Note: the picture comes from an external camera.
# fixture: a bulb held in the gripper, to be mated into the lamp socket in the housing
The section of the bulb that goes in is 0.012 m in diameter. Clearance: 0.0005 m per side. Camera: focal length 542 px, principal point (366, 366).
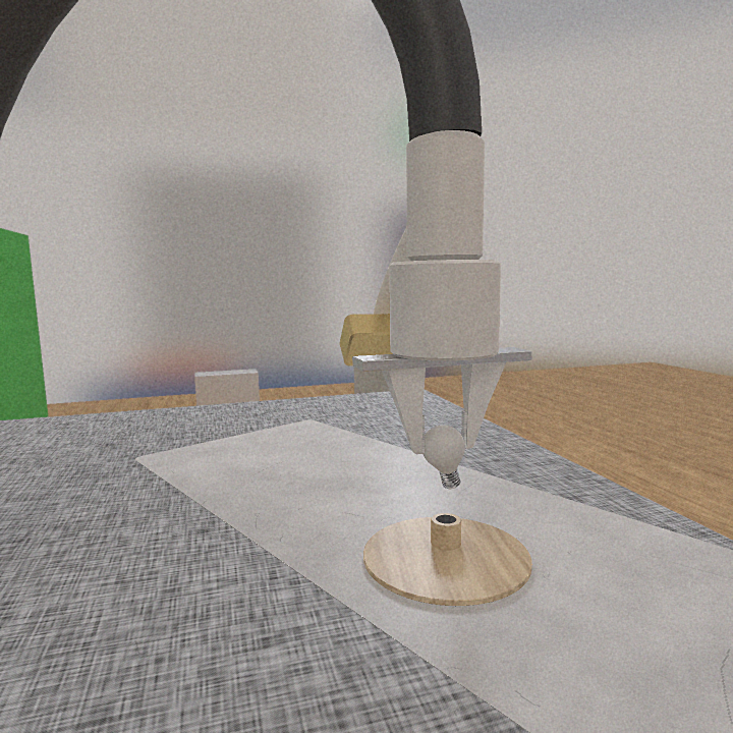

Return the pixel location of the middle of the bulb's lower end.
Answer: (451, 483)
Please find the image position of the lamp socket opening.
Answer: (446, 519)
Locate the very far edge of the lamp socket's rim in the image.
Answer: (446, 514)
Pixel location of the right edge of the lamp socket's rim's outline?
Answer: (456, 519)
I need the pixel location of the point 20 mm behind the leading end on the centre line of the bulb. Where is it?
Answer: (445, 456)
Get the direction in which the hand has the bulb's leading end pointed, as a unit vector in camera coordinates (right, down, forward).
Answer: [0.25, 0.90, 0.36]
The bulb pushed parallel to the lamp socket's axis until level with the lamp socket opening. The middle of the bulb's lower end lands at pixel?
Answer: (451, 517)
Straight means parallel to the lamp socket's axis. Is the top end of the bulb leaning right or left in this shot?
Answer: Left.
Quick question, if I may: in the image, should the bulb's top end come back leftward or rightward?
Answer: It should come back 11.3° rightward.
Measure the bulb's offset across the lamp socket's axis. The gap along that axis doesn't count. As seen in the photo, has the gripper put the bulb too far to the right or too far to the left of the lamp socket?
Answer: It has put it too far to the right.
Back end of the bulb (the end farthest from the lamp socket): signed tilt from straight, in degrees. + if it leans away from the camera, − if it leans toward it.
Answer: -14.5°
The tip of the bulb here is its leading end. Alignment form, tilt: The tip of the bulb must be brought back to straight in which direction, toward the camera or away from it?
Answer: The tip must be brought back 14.5° toward the camera.
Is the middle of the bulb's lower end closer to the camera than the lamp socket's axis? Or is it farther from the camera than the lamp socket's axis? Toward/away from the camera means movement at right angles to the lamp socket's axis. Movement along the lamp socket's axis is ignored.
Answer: Farther
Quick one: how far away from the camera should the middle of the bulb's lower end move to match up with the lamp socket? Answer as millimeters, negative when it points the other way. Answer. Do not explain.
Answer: -2.6
